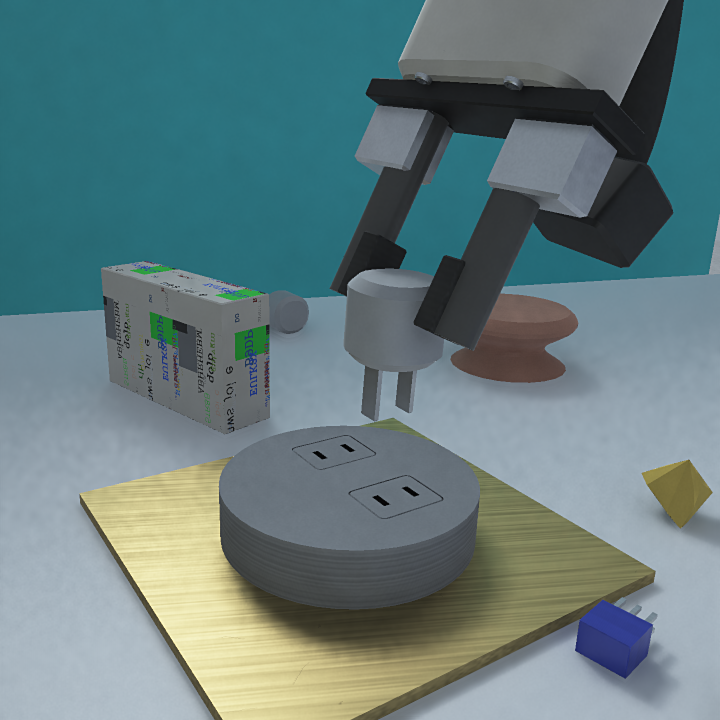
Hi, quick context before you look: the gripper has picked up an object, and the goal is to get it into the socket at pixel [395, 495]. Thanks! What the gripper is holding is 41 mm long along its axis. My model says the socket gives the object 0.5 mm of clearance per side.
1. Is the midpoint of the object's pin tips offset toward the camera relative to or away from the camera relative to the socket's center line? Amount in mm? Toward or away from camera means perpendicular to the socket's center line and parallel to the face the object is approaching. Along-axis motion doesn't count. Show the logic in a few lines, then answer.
Tip at x=386, y=413, socket at x=395, y=495
Gap along the axis ≈ 43.3 mm
Pushed straight in, it lands at x=380, y=542
Its miss has a component of 47.5 px toward the camera
Scale that way ≈ 1.58 px/mm
Offset = 47.5 / 1.58 = 30.1 mm
Answer: 30.1 mm toward
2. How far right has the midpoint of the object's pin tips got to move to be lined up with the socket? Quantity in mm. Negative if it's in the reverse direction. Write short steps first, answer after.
Tip at x=386, y=413, socket at x=395, y=495
Gap along the axis ≈ 43.3 mm
Pushed straight in, it lands at x=380, y=542
Its miss has a component of 12.7 px left
Scale that way ≈ 3.05 px/mm
Offset = 12.7 / 3.05 = 4.2 mm
Answer: +4.2
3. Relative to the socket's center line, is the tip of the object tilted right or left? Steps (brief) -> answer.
Tip at x=386, y=413
30 mm back along its center line: x=396, y=314
If it were straight, that would be at x=391, y=314
The difference has a component of 4.7 px right
At about 3.59 px/mm, that's 4.7 / 3.59 = 1.3 mm
Its top leans asin(1.3 / 30) = 2° that way, so its tip points left
Answer: left
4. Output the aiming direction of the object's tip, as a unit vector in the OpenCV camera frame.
[-0.08, 0.94, 0.33]
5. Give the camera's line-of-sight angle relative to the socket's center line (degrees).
61
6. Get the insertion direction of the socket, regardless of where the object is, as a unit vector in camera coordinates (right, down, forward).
[-0.03, 0.95, 0.32]
